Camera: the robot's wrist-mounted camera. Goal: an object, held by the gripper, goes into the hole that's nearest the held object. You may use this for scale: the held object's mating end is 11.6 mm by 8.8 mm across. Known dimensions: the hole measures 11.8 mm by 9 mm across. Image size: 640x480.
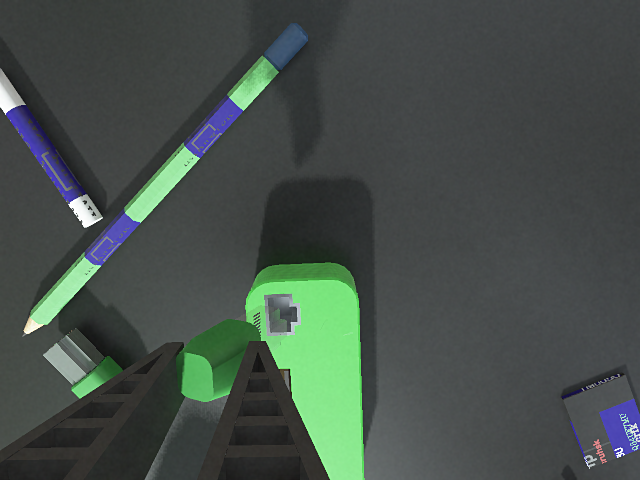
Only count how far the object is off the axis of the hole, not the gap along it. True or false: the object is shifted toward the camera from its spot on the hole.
True
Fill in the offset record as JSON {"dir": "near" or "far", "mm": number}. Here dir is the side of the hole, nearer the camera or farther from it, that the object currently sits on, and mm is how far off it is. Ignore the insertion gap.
{"dir": "near", "mm": 1}
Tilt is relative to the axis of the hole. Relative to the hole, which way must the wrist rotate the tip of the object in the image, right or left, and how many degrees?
Left, 24 degrees
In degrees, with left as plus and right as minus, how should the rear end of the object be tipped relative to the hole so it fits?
-24°
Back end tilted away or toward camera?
away
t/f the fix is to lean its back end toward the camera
true
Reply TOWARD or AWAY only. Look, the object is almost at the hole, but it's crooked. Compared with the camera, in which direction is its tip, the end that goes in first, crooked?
TOWARD
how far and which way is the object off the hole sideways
2 mm left
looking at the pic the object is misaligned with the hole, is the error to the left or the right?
to the left
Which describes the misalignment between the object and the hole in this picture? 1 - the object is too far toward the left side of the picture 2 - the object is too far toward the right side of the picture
1
